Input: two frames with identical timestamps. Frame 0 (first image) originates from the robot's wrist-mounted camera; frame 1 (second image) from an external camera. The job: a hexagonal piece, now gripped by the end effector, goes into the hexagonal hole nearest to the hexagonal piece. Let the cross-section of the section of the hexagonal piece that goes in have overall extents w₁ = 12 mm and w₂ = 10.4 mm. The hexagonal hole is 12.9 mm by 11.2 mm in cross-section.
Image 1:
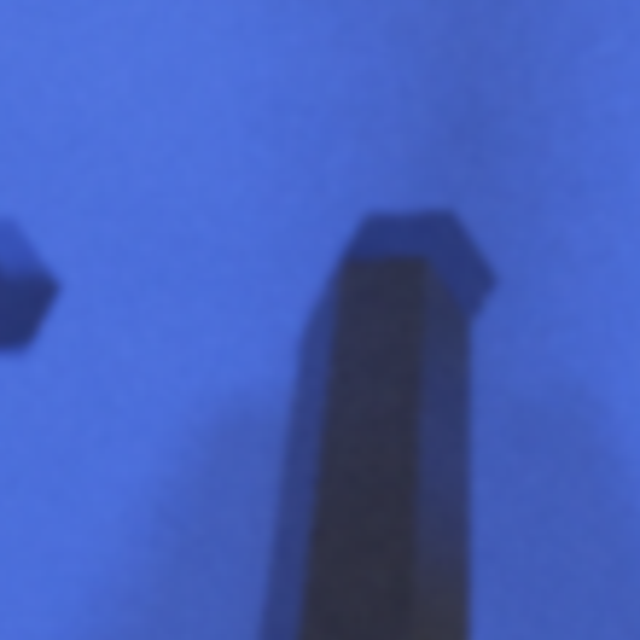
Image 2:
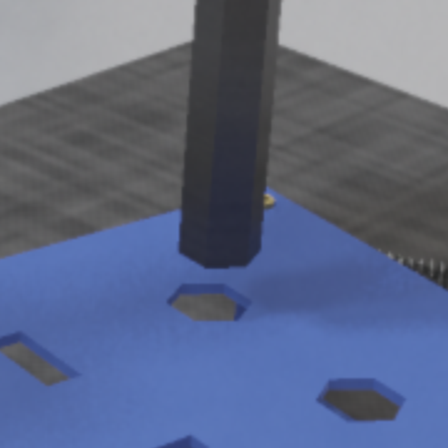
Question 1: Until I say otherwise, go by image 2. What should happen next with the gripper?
Move the hexagonal piece 0.7 mm to the left and 1.2 mm further from the camera. Then guide it straight in.
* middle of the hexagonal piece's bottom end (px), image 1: [387, 324]
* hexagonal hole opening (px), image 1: [412, 281]
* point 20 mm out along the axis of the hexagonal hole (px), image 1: [396, 393]
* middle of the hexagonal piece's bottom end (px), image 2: [219, 253]
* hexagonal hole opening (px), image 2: [209, 302]
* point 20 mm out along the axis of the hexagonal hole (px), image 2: [222, 177]
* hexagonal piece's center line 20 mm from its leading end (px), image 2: [229, 124]
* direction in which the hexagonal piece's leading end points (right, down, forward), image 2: [-0.11, 0.92, 0.37]
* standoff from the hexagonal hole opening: 8.7 mm
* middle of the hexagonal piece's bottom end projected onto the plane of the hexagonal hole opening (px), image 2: [213, 306]
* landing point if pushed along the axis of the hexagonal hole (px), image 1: [394, 278]
